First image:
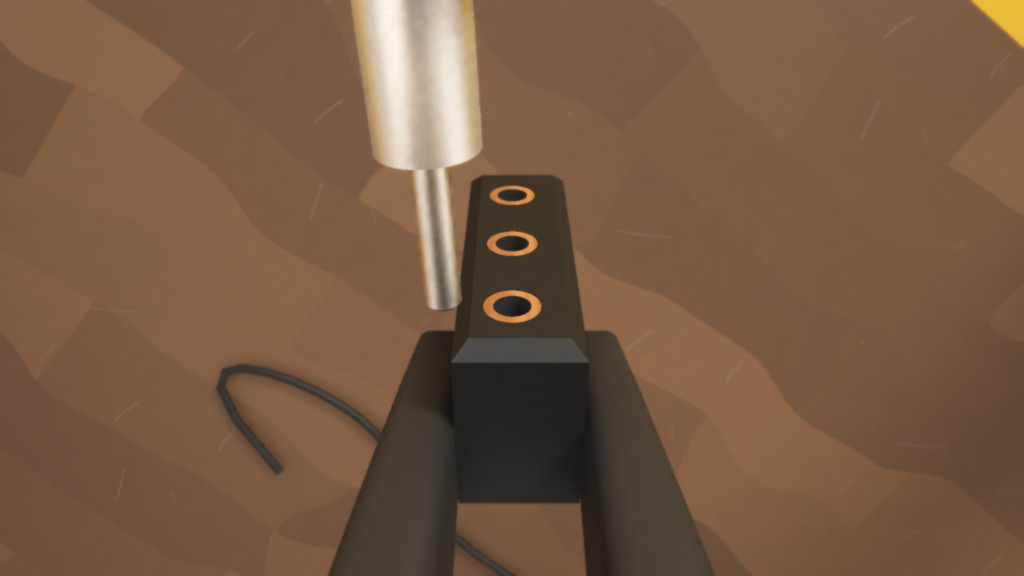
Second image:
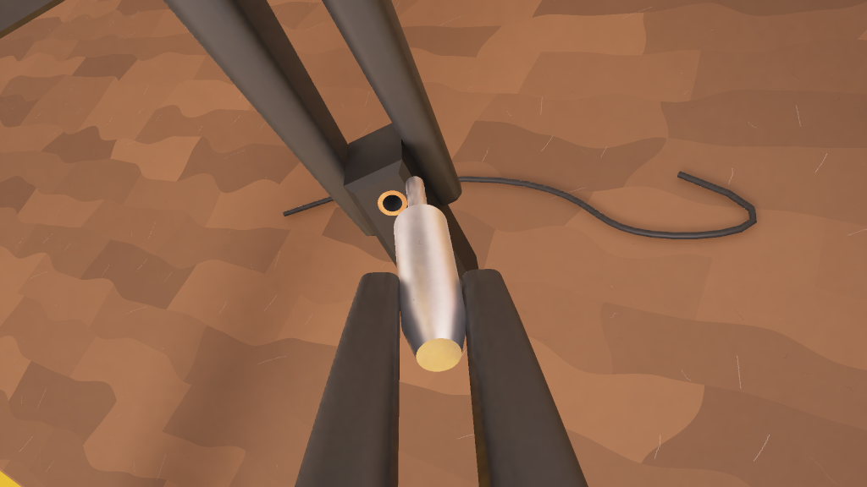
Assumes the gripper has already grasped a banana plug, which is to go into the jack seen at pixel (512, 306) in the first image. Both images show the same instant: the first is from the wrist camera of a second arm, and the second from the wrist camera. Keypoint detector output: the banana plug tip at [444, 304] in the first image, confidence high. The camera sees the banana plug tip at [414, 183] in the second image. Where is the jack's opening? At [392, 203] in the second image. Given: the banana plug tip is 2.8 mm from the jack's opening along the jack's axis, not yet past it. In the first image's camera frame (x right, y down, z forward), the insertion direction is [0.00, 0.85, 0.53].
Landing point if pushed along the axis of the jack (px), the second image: [414, 176]

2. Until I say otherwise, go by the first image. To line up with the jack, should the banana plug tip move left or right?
Right

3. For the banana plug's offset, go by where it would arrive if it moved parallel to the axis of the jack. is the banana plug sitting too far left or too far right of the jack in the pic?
too far left
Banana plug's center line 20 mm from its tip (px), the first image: [425, 128]
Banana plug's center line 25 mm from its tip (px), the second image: [423, 247]
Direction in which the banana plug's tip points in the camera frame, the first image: [0.04, 0.85, 0.53]
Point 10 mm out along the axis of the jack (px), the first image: [512, 229]

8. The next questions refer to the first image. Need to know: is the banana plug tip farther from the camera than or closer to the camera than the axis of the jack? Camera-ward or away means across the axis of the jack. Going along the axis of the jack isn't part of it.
Closer

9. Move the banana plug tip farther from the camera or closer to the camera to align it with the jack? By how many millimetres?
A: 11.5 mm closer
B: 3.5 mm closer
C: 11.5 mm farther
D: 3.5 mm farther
D

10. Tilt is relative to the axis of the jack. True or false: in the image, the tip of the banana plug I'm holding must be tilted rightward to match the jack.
False

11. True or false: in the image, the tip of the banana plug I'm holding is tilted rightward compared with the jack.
True
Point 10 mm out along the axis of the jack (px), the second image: [392, 227]
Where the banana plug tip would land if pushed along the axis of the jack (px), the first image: [445, 325]
